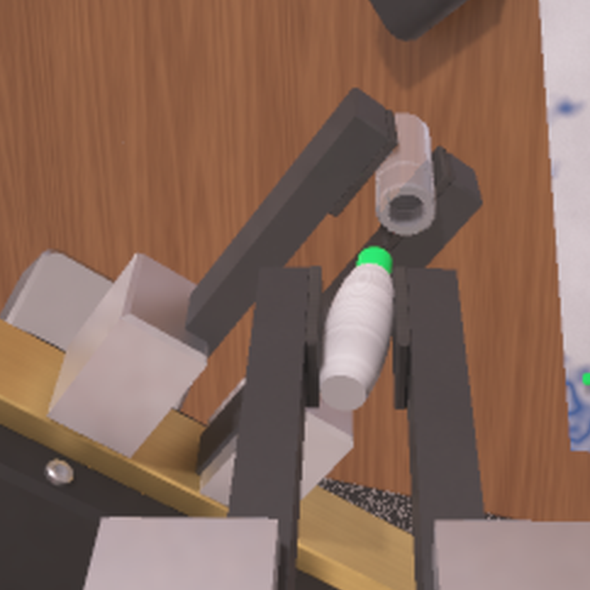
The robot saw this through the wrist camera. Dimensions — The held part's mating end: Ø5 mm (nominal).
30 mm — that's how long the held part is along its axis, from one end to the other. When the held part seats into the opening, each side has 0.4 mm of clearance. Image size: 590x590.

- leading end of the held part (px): (375, 261)
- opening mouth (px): (406, 210)
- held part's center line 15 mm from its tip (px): (360, 322)
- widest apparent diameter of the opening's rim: 38 px
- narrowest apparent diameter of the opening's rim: 32 px
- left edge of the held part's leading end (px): (358, 260)
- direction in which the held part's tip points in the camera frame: [0.14, -0.61, 0.78]
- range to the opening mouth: 16.8 cm
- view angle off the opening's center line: 32 degrees
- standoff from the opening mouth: 10.3 mm
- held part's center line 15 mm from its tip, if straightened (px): (376, 324)
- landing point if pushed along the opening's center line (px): (375, 222)
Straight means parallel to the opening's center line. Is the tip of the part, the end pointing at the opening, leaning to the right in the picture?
Yes
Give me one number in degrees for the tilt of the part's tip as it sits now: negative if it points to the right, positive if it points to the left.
-8°
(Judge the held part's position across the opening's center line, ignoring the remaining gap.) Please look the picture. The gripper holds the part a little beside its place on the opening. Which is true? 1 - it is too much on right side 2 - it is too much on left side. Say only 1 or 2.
2
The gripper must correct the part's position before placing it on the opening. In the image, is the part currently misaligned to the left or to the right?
To the left
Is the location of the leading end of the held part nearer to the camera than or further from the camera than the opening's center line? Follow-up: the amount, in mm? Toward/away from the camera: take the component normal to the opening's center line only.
1.9 mm further
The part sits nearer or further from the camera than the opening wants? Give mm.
Further, 1.9 mm.
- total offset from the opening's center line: 5.2 mm
